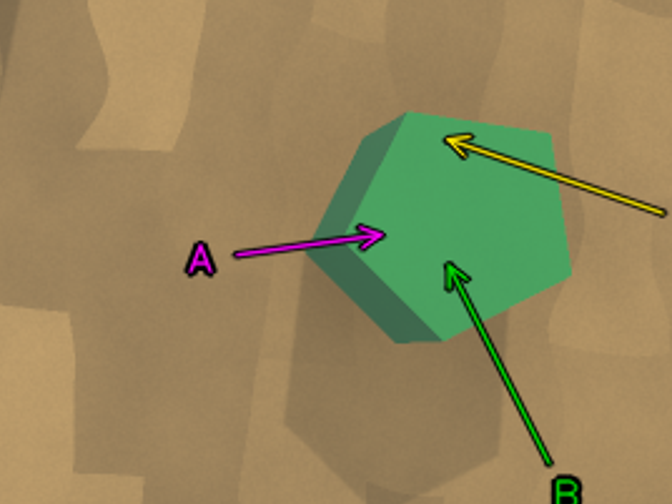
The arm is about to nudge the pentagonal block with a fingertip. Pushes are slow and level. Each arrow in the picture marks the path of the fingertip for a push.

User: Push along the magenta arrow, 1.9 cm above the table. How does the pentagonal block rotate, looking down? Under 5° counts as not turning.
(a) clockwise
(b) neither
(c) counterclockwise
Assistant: b
